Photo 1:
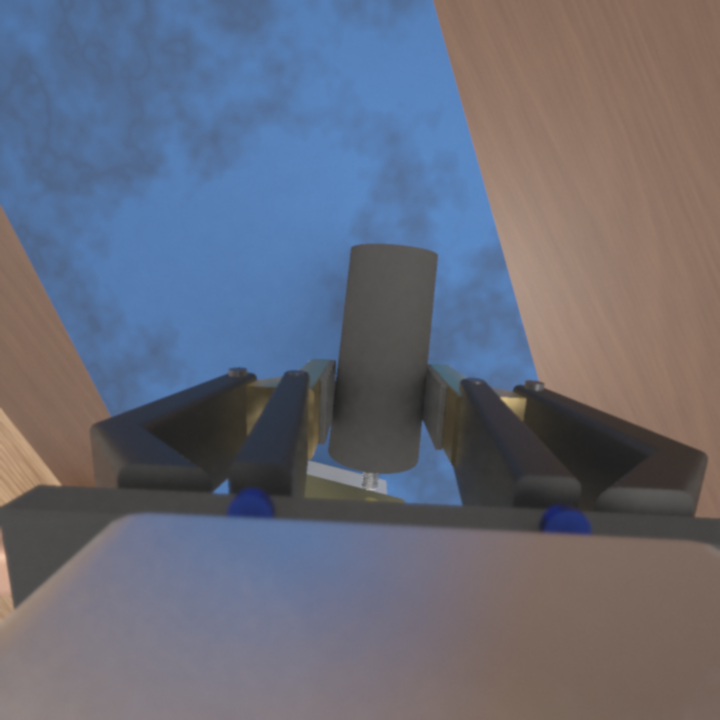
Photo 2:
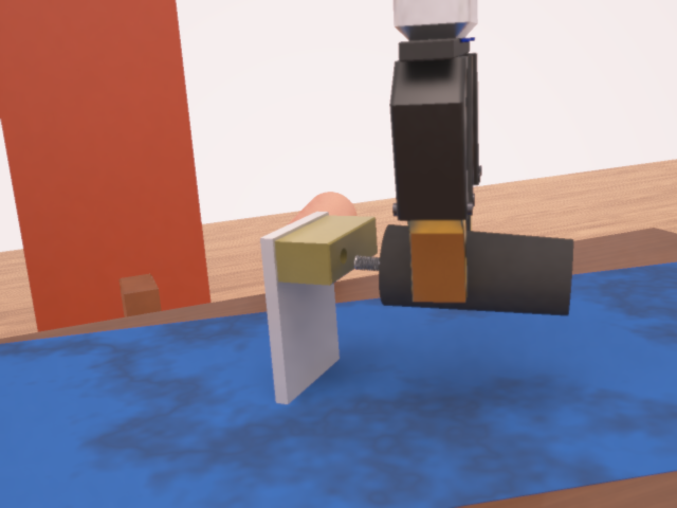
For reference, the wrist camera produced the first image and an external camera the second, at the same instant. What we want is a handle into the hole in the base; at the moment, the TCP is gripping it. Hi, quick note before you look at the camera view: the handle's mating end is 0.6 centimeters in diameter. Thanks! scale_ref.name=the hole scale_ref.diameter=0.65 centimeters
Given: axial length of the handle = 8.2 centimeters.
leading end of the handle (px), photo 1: (369, 486)
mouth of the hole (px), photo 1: (372, 503)
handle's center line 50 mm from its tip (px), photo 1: (383, 349)
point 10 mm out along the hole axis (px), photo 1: (380, 478)
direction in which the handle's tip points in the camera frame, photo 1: [-0.09, 0.99, 0.14]
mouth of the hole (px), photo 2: (343, 256)
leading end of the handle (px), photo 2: (356, 262)
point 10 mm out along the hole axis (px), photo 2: (366, 257)
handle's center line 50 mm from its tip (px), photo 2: (483, 271)
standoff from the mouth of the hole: 4.2 mm
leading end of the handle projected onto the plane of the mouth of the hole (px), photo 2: (346, 262)
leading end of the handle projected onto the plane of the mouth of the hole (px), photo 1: (366, 496)

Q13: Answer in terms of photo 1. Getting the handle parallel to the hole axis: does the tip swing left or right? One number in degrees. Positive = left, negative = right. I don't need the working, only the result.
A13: 10

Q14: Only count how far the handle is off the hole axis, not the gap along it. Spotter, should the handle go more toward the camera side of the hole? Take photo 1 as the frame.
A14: Yes

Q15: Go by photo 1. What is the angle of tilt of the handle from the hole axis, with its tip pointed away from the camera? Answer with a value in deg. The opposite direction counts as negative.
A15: -2

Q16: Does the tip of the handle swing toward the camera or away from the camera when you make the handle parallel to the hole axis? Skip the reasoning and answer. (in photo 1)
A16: away

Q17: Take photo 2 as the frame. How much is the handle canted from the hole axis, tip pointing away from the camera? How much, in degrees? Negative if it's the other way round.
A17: -10

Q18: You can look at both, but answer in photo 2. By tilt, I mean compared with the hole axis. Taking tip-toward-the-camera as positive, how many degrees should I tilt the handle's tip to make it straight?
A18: -10 degrees
